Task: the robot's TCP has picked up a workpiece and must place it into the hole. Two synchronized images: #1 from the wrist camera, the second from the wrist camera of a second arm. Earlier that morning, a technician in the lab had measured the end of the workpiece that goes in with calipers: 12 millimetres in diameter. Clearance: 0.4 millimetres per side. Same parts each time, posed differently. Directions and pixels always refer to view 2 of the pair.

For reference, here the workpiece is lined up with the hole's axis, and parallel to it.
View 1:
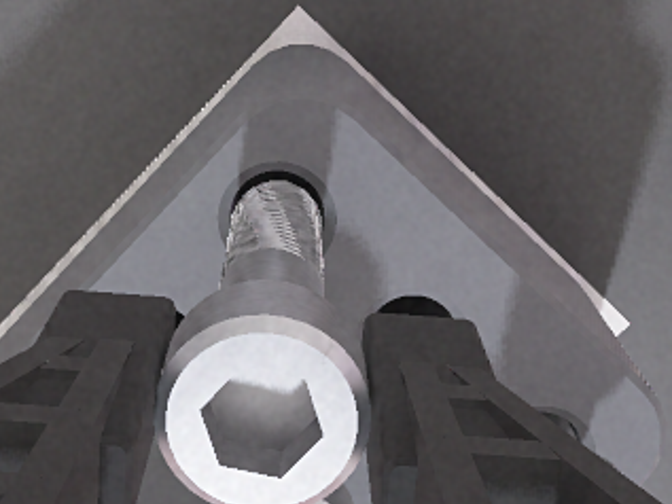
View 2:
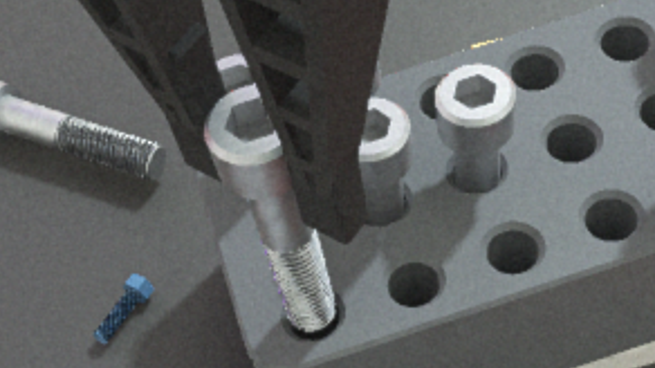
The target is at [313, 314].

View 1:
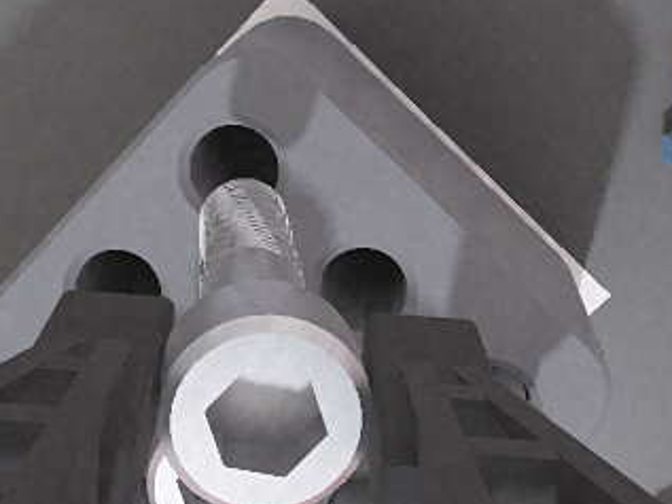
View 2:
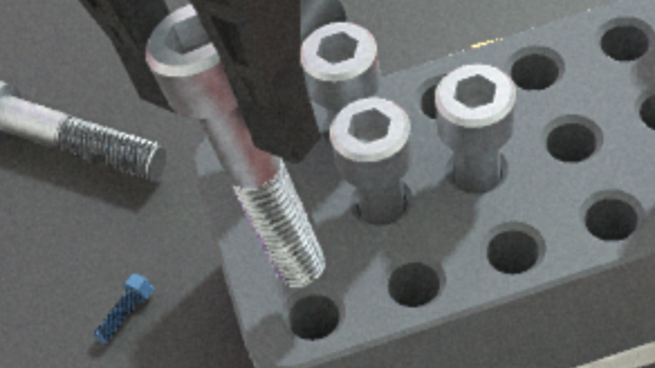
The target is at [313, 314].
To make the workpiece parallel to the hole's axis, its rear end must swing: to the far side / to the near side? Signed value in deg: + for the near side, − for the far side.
+7

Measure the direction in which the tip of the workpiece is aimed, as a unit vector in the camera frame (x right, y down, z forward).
[0.23, 0.48, 0.84]

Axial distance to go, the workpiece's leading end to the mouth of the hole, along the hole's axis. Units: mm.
12.6 mm

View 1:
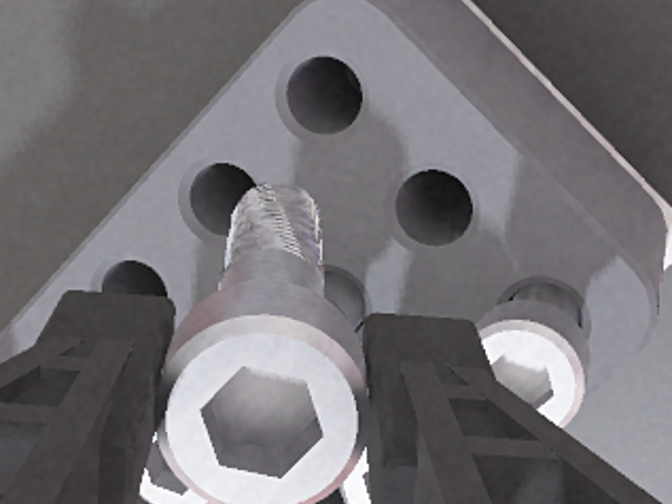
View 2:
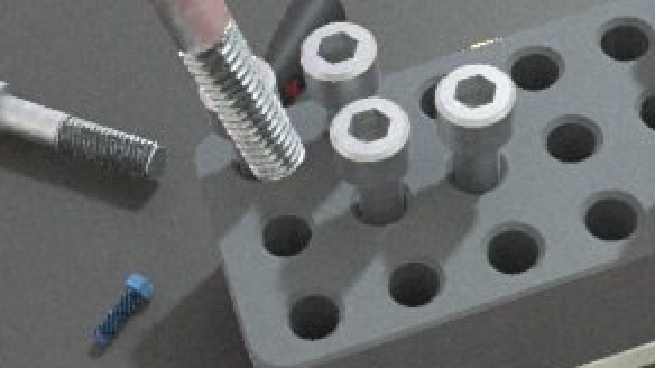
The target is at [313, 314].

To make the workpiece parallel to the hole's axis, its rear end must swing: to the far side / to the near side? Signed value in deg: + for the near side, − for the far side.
+12

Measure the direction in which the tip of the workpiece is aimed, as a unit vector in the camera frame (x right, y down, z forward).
[0.35, 0.51, 0.78]

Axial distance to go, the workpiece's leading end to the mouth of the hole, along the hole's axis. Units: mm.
42.8 mm

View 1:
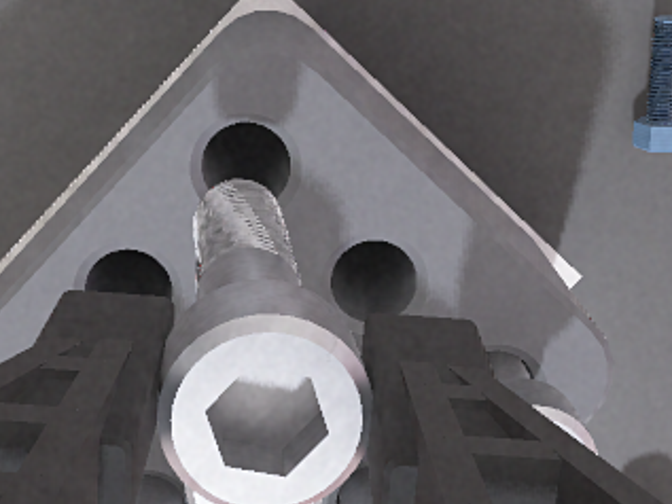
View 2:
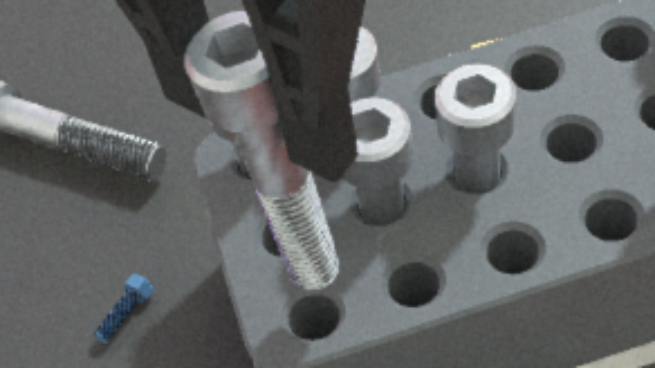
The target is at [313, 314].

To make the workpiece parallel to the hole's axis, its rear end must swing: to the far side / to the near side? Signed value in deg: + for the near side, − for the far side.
+2

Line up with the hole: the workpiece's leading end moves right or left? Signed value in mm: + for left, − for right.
+3.4

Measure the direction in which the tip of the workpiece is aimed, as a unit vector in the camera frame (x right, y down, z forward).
[0.16, 0.44, 0.89]

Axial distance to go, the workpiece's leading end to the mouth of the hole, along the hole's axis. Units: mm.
14.4 mm

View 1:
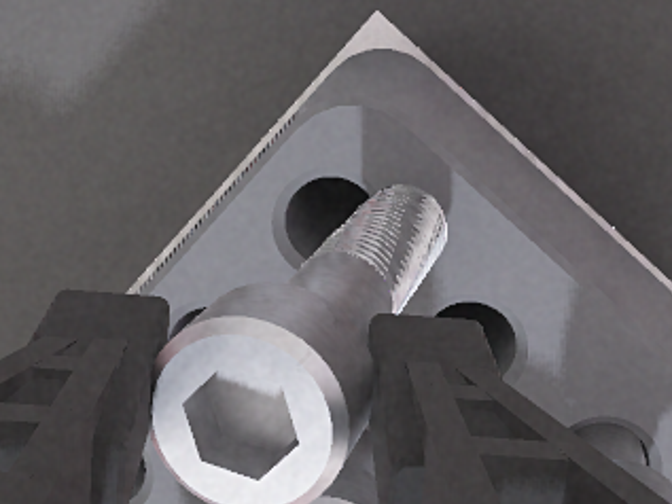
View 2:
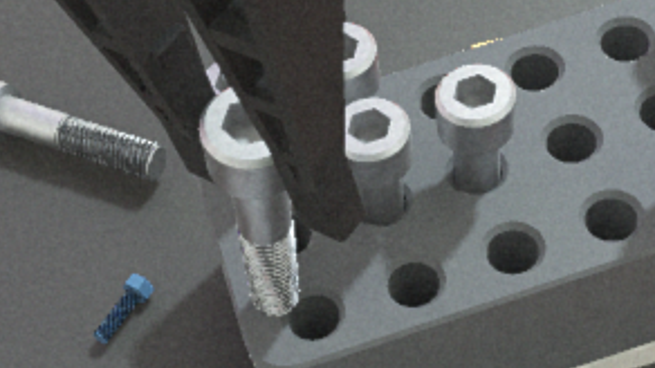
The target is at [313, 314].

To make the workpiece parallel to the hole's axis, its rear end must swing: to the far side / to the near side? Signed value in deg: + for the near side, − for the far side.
-6

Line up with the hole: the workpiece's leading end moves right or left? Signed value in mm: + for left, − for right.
-7.2

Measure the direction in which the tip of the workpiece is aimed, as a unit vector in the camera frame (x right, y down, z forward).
[-0.02, 0.35, 0.94]

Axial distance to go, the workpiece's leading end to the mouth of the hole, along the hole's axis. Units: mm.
2.2 mm

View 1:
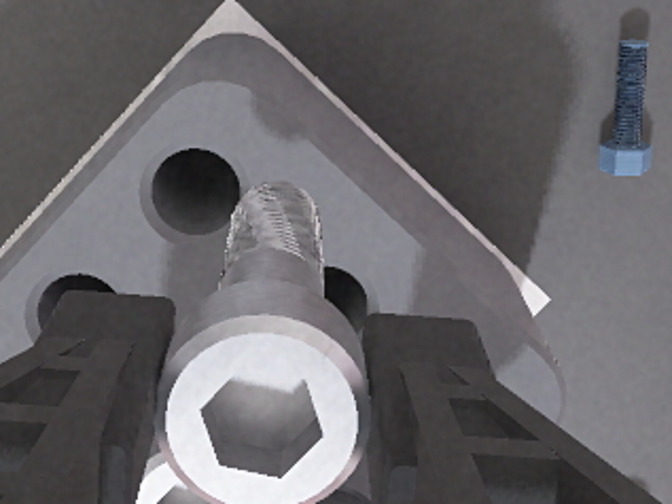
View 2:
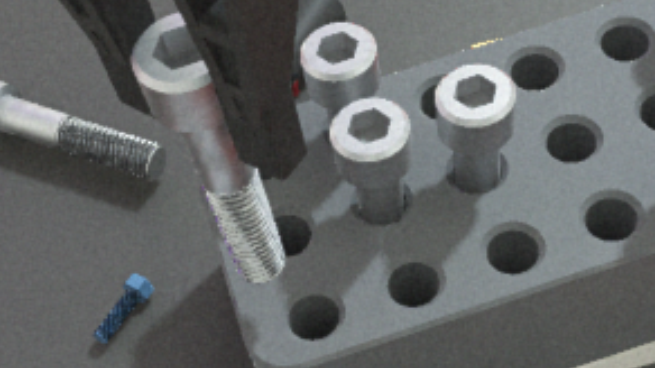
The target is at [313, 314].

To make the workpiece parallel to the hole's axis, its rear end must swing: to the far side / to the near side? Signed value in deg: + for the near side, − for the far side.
0

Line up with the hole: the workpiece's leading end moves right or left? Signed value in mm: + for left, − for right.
-7.8

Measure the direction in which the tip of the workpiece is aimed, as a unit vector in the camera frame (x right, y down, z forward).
[0.11, 0.41, 0.90]

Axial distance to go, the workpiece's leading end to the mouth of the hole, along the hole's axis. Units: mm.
13.8 mm
